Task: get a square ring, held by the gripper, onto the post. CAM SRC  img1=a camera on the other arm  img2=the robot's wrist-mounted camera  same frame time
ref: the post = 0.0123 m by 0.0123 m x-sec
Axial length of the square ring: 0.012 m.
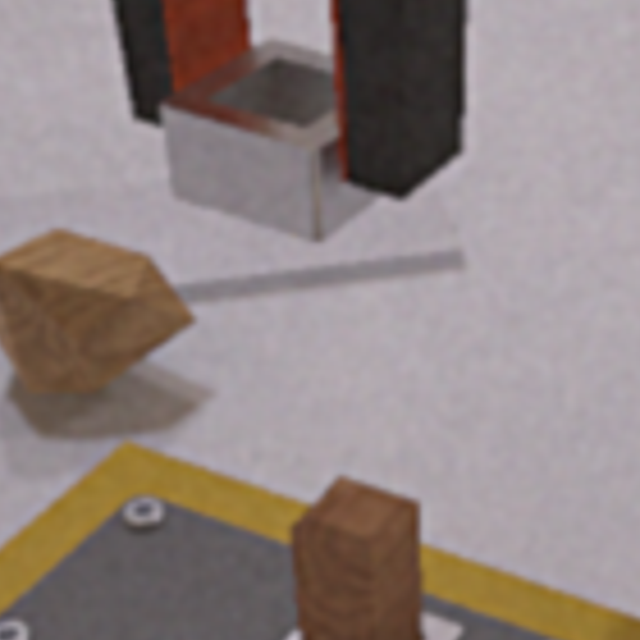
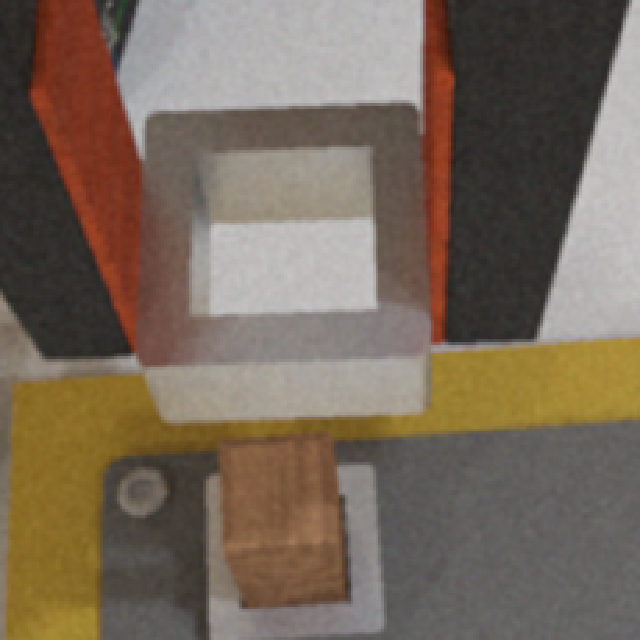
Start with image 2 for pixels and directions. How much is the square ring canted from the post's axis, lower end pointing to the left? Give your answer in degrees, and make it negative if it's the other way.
0

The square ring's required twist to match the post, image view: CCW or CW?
CCW

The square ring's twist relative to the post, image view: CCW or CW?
CW

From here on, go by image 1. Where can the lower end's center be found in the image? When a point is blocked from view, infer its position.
[297, 182]

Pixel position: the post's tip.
[355, 505]

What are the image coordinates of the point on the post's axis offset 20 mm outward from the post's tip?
[348, 381]

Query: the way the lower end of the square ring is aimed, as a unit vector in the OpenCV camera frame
[-0.06, 0.82, 0.57]

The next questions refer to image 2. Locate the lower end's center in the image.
[293, 295]

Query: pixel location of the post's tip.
[276, 485]

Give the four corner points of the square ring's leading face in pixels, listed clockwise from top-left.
[166, 185], [418, 175], [431, 414], [159, 424]

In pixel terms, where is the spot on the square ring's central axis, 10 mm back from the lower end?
[284, 239]

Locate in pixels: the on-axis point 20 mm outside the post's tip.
[259, 421]

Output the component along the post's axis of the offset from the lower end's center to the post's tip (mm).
47.0 mm

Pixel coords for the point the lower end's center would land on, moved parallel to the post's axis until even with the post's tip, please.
[324, 478]

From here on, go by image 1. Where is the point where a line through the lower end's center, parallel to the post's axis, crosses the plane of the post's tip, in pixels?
[319, 496]

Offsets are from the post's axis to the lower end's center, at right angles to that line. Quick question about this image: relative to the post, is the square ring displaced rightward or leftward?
It's displaced leftward.

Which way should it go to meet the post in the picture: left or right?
Right
